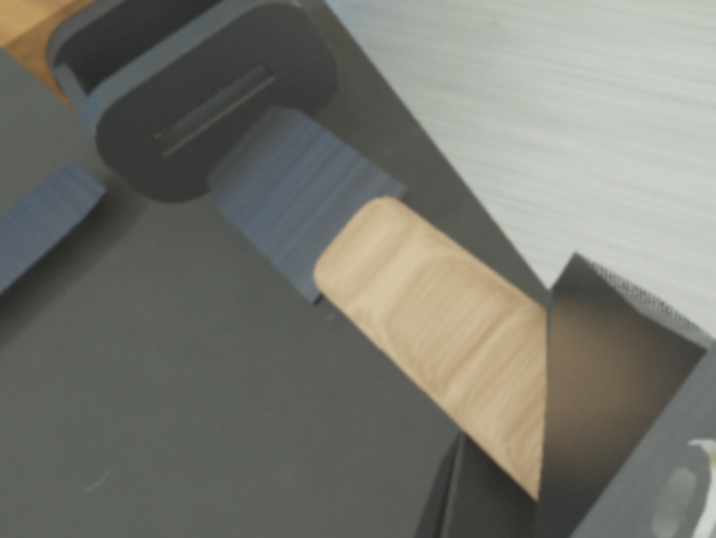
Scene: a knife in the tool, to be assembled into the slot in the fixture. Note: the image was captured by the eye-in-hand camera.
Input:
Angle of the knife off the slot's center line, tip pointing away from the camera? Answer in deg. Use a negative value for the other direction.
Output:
7
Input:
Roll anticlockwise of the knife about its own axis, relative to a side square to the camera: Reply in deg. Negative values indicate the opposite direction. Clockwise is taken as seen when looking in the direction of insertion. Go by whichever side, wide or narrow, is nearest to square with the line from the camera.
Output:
3
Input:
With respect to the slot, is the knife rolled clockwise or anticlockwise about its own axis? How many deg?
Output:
Anticlockwise, 9°
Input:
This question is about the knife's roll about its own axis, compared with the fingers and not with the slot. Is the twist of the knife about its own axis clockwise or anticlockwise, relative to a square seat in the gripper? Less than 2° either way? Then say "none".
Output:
Clockwise
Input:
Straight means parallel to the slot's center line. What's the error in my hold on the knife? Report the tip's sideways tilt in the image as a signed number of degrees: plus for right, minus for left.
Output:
-6°
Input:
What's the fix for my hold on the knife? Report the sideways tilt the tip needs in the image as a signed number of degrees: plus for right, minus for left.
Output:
6°
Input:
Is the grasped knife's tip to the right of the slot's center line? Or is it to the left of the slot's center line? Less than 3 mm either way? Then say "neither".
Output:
neither
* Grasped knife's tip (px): (239, 141)
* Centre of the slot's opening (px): (213, 108)
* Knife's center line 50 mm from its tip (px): (387, 268)
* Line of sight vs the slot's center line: 34°
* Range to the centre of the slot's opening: 16.0 cm
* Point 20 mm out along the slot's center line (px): (256, 162)
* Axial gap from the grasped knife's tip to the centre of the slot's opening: 12.5 mm
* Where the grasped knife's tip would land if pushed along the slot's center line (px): (213, 108)
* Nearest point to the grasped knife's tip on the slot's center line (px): (239, 141)
